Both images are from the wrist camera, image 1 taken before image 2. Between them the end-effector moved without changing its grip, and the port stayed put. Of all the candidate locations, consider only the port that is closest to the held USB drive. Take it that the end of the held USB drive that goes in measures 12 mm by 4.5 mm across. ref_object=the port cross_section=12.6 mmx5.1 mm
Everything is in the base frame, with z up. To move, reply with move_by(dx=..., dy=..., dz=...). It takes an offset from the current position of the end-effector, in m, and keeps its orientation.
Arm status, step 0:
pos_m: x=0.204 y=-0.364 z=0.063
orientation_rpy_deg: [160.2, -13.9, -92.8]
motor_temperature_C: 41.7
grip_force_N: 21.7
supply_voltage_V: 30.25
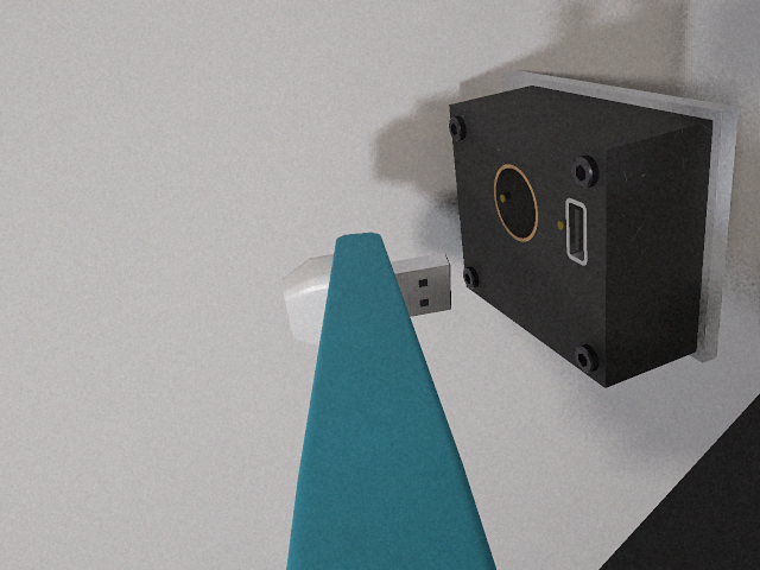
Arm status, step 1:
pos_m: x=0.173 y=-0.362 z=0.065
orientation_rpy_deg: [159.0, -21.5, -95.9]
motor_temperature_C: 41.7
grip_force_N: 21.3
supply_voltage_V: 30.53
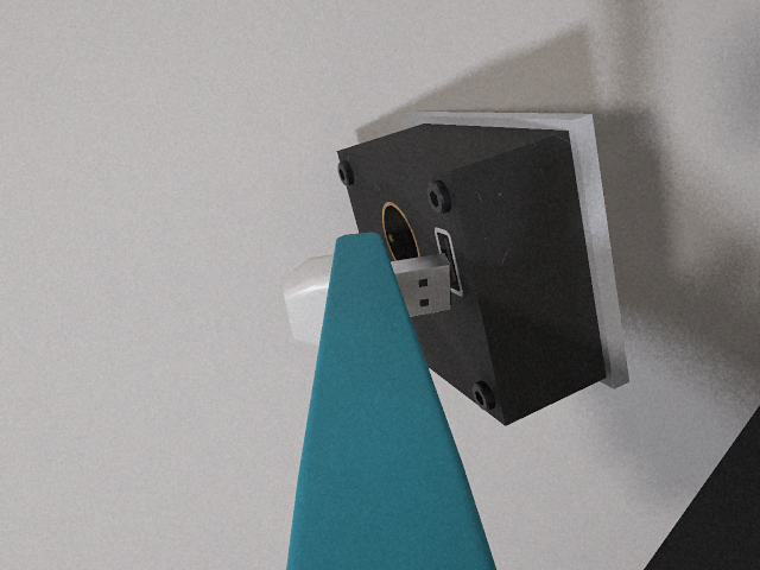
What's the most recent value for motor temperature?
41.7 C
